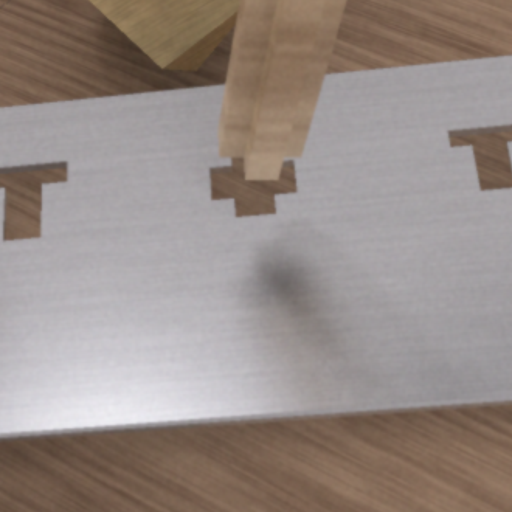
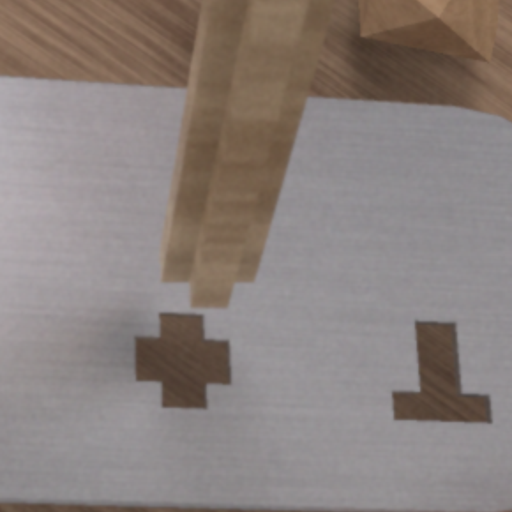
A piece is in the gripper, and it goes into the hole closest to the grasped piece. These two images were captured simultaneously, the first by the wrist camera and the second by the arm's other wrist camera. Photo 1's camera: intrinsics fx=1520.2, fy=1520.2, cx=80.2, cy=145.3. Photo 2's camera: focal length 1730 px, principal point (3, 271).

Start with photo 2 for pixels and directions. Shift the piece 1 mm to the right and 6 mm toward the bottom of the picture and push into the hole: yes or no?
No. Tilt the piece's rear end 9 degrees to the right and 9 degrees toward the bottom of the picture, pivoting on its tip. Then make that move, and guide it straight in.
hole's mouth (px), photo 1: (252, 180)
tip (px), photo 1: (258, 145)
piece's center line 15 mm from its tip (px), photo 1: (272, 84)
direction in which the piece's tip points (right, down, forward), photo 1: [0.00, 0.46, 0.89]
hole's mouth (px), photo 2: (183, 360)
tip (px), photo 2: (206, 268)
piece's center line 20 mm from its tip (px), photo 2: (227, 173)
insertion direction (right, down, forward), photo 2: [-0.16, 0.30, 0.94]
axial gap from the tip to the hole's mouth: 16 mm
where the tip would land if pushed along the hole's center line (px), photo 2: (169, 310)
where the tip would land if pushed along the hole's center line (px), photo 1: (267, 216)
